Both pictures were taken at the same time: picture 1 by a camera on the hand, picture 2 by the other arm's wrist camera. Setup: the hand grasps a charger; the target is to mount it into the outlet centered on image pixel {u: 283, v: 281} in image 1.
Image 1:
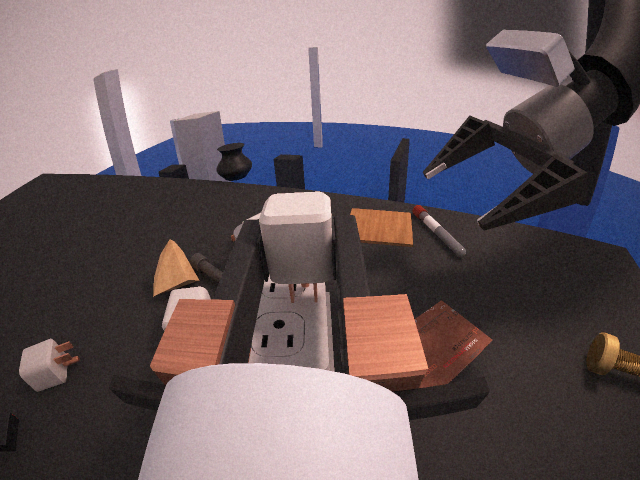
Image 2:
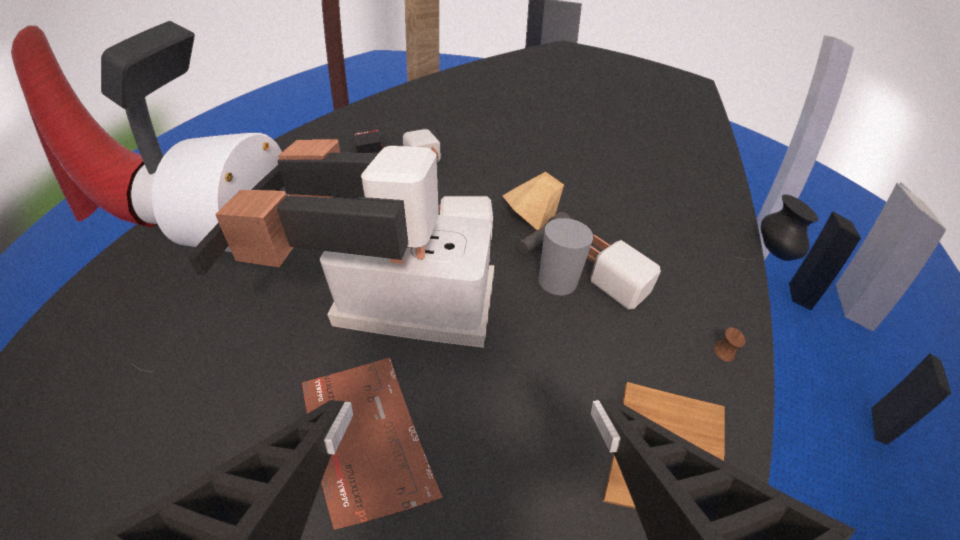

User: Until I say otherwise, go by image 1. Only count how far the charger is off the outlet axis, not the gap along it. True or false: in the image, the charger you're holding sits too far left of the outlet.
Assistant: False
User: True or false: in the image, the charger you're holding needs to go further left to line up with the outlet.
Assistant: True
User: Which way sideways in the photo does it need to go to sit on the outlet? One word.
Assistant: left
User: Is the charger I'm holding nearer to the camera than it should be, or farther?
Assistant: It's nearer than it should be.
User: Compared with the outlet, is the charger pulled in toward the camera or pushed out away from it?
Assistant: Pulled in
